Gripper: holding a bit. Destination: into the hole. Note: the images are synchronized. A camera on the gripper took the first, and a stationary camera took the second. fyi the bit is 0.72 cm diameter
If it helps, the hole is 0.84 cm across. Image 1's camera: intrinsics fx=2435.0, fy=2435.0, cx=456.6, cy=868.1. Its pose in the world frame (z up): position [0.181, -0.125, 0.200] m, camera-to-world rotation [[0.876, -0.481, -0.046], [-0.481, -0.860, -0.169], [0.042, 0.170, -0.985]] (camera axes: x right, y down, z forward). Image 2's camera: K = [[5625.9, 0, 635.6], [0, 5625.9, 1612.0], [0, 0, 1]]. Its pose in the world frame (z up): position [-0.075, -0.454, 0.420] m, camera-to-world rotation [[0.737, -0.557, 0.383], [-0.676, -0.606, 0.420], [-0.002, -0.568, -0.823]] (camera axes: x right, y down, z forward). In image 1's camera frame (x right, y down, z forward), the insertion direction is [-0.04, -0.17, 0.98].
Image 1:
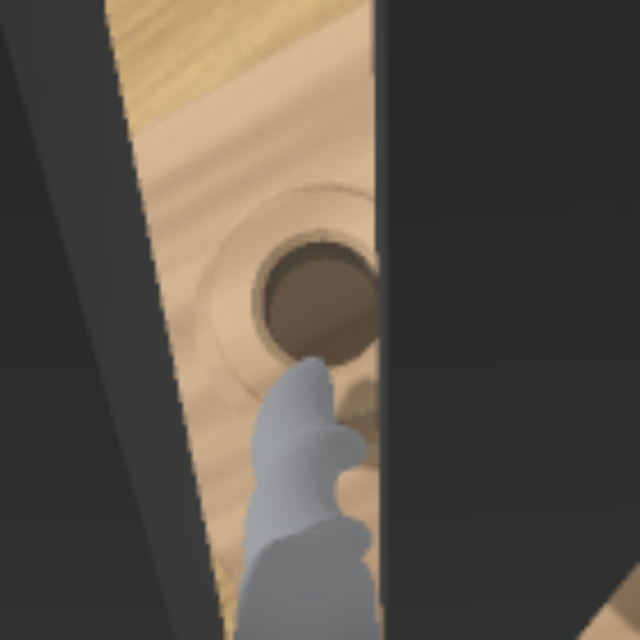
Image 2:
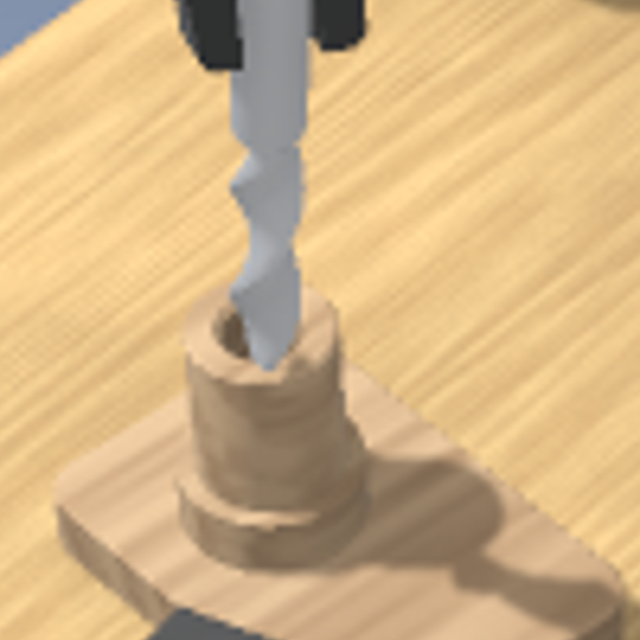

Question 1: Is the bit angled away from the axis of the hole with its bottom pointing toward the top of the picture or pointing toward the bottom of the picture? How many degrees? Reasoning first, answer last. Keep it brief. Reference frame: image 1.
Bottom at [310, 409]
30 mm back along its center line: [308, 554]
If it were straight, that would be at [300, 400]
The difference has a component of 153.8 px toward the bottom of the picture
At about 18.64 px/mm, that's 153.8 / 18.64 = 8.3 mm
Its upper end leans asin(8.3 / 30) = 16° that way, so its bottom points toward the top of the picture
Final answer: up, 16°
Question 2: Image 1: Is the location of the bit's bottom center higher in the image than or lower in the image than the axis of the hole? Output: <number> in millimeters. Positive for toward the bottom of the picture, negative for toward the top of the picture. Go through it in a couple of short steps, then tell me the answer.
Bottom at [310, 409], hole at [323, 304]
Gap along the axis ≈ 4.8 mm
Pushed straight in, it lands at [311, 410]
Its miss has a component of 106.5 px toward the bottom of the picture
Scale that way ≈ 15.1 px/mm
Offset = 106.5 / 15.1 = 7.1 mm
Final answer: 7.1
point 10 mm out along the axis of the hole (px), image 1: [321, 294]
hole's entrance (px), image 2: [261, 327]
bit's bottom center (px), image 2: [263, 340]
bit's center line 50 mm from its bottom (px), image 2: [270, 39]
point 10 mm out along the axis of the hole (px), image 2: [255, 250]
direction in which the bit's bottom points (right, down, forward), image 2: [-0.07, 0.33, 0.94]
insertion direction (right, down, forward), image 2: [0.00, 0.57, 0.82]
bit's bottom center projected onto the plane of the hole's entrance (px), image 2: [266, 376]
